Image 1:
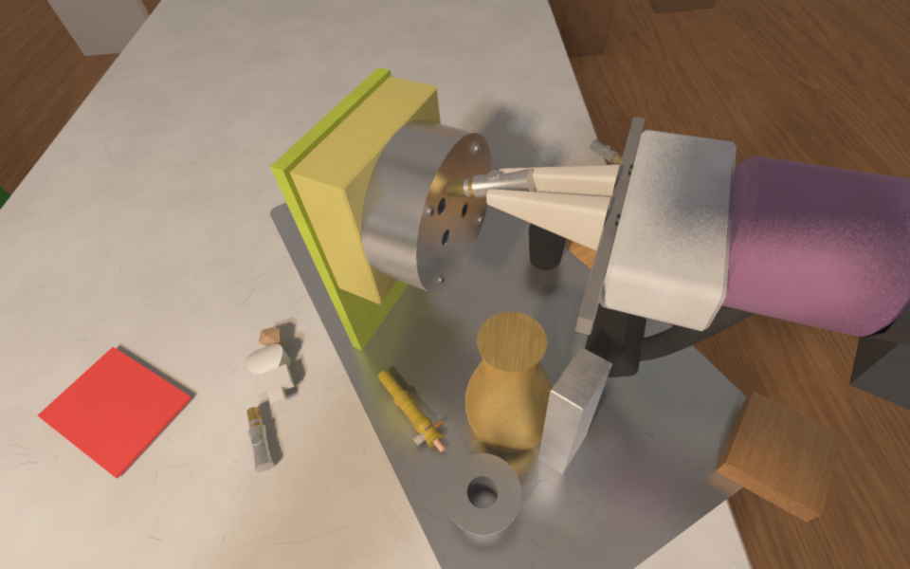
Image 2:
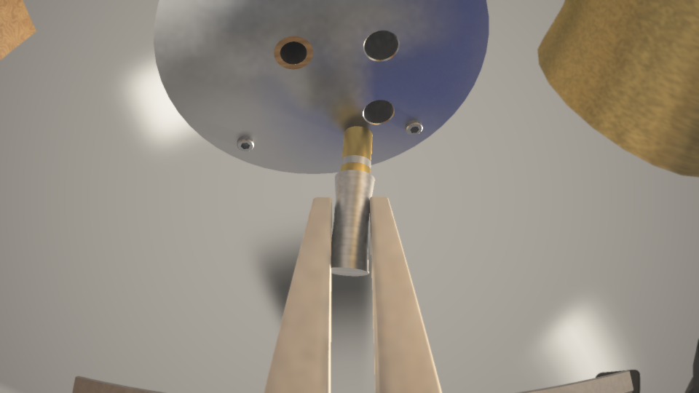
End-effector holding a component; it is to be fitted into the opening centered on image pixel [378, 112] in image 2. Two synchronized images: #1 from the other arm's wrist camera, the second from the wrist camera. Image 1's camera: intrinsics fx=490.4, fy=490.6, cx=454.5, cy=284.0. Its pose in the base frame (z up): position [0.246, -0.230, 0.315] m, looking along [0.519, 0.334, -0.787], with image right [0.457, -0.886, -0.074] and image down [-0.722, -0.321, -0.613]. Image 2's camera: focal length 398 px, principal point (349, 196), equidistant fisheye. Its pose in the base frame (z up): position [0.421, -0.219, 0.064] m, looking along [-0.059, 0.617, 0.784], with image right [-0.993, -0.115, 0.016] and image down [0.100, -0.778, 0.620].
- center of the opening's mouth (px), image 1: (442, 206)
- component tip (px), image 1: (449, 189)
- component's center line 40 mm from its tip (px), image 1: (524, 181)
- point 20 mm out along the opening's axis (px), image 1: (477, 216)
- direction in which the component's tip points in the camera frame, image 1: [-0.90, 0.01, 0.44]
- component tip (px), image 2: (358, 133)
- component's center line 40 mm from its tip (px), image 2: (348, 261)
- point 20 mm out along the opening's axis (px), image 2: (391, 160)
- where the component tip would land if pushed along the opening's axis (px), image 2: (357, 130)
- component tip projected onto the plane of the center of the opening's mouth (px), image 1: (446, 188)
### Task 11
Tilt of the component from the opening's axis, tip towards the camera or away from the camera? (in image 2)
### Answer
towards
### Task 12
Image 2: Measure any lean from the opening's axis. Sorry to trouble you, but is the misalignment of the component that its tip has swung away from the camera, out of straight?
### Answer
No
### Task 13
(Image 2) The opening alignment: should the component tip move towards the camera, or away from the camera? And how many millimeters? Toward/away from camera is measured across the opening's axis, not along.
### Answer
towards, 5.2 mm
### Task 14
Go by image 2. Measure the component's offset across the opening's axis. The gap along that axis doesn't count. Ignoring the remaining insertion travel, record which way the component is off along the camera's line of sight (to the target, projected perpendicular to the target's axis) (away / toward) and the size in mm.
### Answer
Away, 5.2 mm
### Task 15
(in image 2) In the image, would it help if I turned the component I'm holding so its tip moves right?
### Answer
No
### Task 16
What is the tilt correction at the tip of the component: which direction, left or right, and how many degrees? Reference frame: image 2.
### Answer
Left, 14.0°
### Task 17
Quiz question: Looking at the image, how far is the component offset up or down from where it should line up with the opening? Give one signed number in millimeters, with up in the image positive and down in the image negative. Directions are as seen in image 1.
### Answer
+9.1 mm
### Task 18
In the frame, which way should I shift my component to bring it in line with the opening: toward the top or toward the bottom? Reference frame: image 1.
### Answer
bottom
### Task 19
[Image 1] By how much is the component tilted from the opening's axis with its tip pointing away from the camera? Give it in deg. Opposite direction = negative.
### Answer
4.6
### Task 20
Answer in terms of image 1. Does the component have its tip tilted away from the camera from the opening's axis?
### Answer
yes
